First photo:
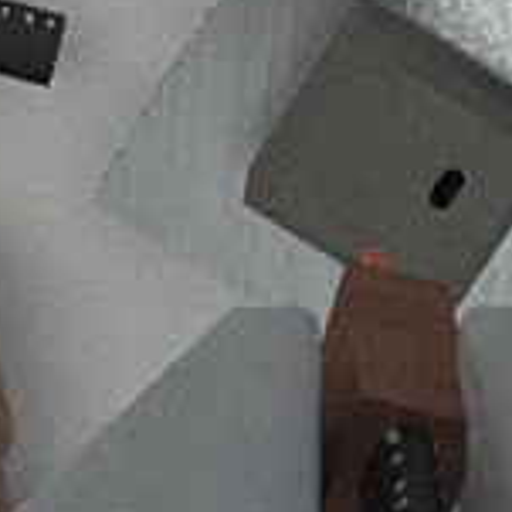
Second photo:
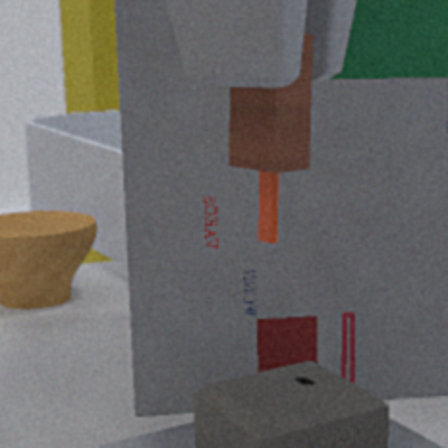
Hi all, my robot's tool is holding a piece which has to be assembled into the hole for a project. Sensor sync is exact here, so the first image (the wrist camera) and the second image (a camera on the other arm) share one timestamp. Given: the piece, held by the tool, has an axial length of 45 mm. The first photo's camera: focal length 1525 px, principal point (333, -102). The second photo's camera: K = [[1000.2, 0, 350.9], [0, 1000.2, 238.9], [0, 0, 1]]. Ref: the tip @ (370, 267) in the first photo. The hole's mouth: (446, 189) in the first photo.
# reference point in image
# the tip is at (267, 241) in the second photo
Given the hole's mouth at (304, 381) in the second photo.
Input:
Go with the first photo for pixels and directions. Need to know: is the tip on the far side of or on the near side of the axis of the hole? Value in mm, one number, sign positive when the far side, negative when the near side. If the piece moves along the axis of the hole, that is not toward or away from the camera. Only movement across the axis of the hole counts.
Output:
-3
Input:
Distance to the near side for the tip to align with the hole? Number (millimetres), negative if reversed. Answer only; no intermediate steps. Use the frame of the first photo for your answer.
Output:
-3
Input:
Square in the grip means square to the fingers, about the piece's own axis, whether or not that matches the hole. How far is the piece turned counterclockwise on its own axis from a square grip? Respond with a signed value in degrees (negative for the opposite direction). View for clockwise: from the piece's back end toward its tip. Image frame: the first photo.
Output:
-16.9
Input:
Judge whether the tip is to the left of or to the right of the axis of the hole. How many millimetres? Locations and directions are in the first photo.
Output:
Left, 7 mm
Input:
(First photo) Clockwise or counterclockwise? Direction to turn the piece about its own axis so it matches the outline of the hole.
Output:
Clockwise
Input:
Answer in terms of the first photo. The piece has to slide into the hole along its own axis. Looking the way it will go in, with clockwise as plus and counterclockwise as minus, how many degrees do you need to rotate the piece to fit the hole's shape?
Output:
+15.9°
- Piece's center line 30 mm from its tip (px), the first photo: (396, 472)
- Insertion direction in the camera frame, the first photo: [0.00, -0.15, 0.99]
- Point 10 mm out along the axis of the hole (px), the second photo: (304, 322)
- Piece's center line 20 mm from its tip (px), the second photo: (270, 109)
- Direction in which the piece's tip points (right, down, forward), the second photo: [-0.04, 0.98, 0.20]
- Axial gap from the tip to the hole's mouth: 25 mm
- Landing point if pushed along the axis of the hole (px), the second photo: (270, 395)
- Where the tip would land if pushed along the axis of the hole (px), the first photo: (365, 165)
